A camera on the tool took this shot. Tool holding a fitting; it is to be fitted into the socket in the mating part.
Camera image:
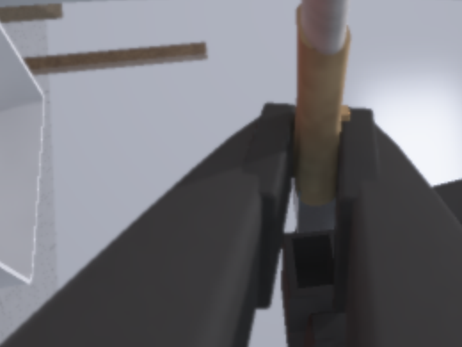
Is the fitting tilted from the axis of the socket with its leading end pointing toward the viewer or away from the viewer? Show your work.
If it were straight, the fitting would be seen about 39° from end-on
It's seen about 37° from end-on
Its rear end leans 39 - 37 = 2° toward the viewer, so its leading end points away from the viewer
Answer: away
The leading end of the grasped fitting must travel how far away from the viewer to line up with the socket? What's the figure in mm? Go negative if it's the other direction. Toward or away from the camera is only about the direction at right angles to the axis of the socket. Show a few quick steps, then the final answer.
Leading end at x=312, y=209, socket at x=314, y=260
Gap along the axis ≈ 6.9 mm
Pushed straight in, it lands at x=311, y=229
Its miss has a component of 31.1 px away from the viewer
Scale that way ≈ 3.77 px/mm
Offset = 31.1 / 3.77 = 8.2 mm
Answer: -8.2
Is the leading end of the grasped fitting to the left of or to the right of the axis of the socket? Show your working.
Leading end at x=312, y=209, socket at x=314, y=260
Gap along the axis ≈ 6.9 mm
Pushed straight in, it lands at x=311, y=229
Its miss has a component of 4.7 px to the left
Scale that way ≈ 4.36 px/mm
Offset = 4.7 / 4.36 = 1.1 mm
Answer: left
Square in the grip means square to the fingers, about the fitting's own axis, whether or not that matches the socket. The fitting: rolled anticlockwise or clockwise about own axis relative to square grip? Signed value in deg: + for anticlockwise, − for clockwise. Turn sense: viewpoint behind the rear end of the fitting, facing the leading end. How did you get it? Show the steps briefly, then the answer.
Across its leading end, its midline runs from x=295, y=211 to x=329, y=207
Square in the fingers, that would run from x=295, y=208 to x=329, y=210
So it's rolled about 11° anticlockwise
Answer: 11
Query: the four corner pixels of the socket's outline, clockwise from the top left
x=291, y=238, x=329, y=234, x=338, y=283, x=298, y=288
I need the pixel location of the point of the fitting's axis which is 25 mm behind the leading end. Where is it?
x=316, y=132
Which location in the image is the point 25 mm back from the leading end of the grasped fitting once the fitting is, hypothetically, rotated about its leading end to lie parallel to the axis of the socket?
x=316, y=129
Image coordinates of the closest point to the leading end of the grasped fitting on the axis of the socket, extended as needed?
x=315, y=240
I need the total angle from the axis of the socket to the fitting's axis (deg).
2°
